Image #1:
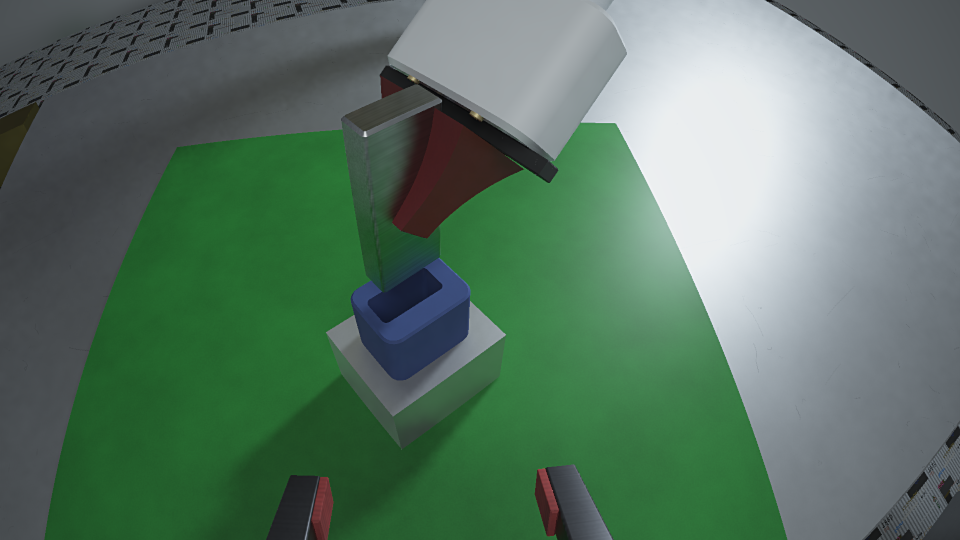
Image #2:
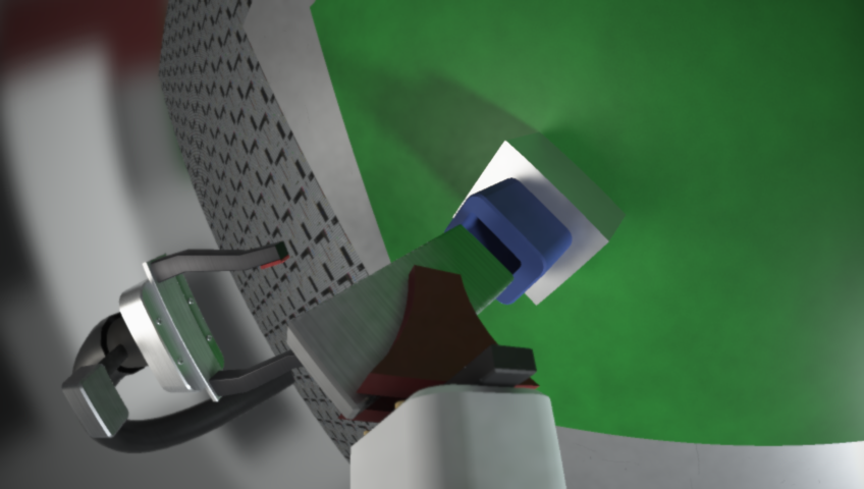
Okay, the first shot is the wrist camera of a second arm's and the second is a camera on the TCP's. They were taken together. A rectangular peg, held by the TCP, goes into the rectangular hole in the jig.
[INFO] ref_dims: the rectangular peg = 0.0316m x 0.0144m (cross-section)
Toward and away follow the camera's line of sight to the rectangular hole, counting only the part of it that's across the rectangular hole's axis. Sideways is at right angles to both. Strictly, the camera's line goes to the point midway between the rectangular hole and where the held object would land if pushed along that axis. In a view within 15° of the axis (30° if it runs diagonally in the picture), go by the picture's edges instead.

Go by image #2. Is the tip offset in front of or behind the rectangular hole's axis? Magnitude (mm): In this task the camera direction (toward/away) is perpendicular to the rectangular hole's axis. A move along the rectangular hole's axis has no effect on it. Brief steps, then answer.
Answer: Image #2: tip at [480, 259], rectangular hole at [487, 247]
Image #1: tip at [403, 266], rectangular hole at [405, 294]
Let g be the gap along the axis, d the offset away from image #2's camera, and s the offset downward in image #2
s ≈ 2.3 mm
In image #2 it looks 5.2 mm out along the axis: 0.63 g + 0.77 d - 0.01 s = 5.2
In image #1 it looks 12.2 mm out along the axis: 0.61 g - 0.74 d + 0.27 s = 12.2
Solving: g = 13.7 mm, d = -4.4 mm
Answer: 4.4 mm in front
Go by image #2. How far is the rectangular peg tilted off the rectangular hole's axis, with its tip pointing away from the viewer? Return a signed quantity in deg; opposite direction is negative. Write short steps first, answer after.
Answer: Tip at [480, 259]
50 mm back along its center line: [393, 321]
If it were straight, that would be at [396, 319]
The difference has a component of 3.2 px away from the viewer
At about 1.65 px/mm, that's 3.2 / 1.65 = 1.9 mm
Its tail end leans asin(1.9 / 50) = 2° that way, so its tip points toward the viewer
Answer: -2
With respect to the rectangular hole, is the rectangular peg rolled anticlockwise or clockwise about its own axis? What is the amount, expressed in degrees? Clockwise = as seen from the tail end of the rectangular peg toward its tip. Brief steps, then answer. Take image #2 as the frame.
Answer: Across its tip, its midline runs from [456, 234] to [505, 284]
Matched to the rectangular hole, that would run from [456, 233] to [505, 285]
So it's rolled about 2° anticlockwise
Answer: 2 degrees anticlockwise
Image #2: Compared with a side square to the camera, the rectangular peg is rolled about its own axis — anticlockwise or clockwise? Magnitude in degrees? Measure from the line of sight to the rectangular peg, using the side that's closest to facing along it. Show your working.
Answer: Across its tip, its midline runs from [456, 234] to [505, 284]
Square to the camera, that would run from [459, 230] to [501, 287]
So it's rolled about 12° anticlockwise
Answer: 12 degrees anticlockwise
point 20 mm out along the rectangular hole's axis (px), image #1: [401, 265]
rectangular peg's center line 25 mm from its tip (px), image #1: [400, 226]
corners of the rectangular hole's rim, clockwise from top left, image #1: [365, 302], [423, 266], [444, 286], [385, 324]
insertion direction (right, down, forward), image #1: [-0.04, 0.65, 0.76]
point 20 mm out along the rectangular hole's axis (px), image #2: [462, 265]
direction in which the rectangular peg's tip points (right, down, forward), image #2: [0.63, -0.38, 0.67]
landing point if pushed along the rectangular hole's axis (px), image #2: [497, 247]
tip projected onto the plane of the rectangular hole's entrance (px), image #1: [405, 285]
